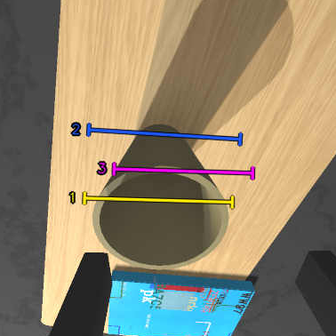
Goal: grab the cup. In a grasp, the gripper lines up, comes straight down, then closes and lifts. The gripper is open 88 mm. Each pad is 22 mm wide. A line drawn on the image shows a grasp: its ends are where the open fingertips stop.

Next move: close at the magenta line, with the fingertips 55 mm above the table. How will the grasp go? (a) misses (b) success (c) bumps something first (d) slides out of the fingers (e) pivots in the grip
c
